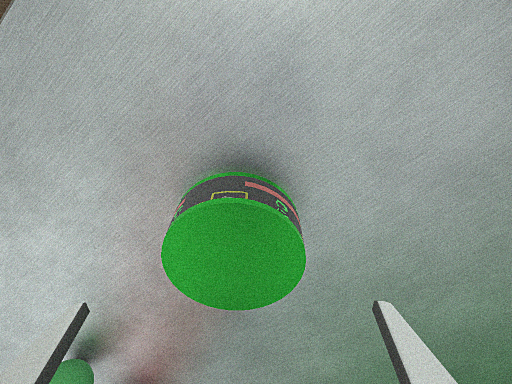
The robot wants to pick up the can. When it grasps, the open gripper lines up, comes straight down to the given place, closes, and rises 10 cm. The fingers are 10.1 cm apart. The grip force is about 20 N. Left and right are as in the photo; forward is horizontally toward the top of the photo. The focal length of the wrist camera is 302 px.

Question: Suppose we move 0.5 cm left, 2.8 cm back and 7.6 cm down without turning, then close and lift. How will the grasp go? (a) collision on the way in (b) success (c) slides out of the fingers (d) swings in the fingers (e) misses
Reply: b
